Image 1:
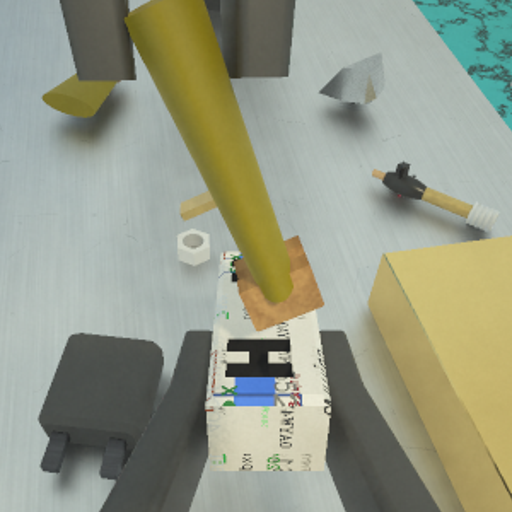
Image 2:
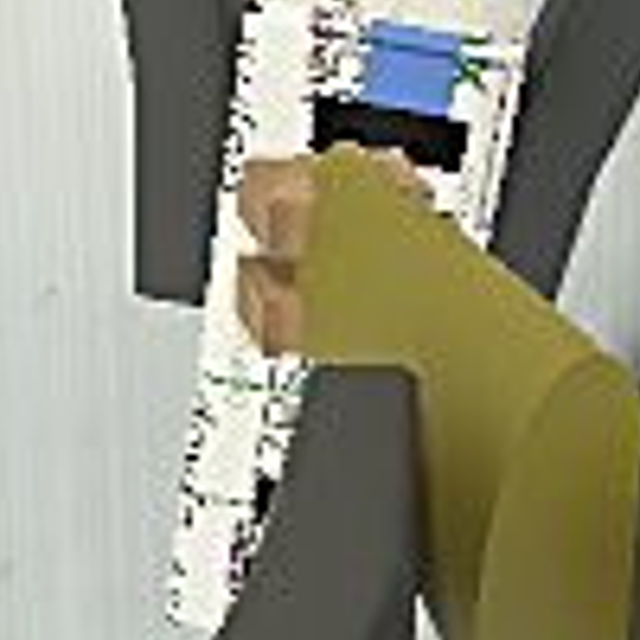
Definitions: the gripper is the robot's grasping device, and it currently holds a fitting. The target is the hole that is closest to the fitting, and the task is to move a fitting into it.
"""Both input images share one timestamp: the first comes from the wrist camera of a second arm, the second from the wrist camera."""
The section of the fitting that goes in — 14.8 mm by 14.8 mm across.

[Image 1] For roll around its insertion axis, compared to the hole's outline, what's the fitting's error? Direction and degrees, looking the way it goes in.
Counterclockwise 6°
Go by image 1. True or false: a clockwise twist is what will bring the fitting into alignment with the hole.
True
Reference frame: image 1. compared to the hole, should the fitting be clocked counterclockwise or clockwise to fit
clockwise
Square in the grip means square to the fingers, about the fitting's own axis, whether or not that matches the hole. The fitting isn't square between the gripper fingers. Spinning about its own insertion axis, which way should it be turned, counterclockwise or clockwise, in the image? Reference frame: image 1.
counterclockwise
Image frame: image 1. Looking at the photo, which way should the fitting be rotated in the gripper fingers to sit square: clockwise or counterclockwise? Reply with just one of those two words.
counterclockwise
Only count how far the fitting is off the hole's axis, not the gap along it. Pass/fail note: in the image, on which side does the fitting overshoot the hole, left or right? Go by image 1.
Right
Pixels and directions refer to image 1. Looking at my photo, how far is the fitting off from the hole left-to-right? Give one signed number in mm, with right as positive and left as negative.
+5.7 mm
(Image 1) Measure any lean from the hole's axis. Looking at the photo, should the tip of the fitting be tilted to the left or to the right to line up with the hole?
To the left.
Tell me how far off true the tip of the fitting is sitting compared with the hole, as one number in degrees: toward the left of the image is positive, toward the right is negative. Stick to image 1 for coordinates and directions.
-22°
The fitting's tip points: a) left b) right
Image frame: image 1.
b
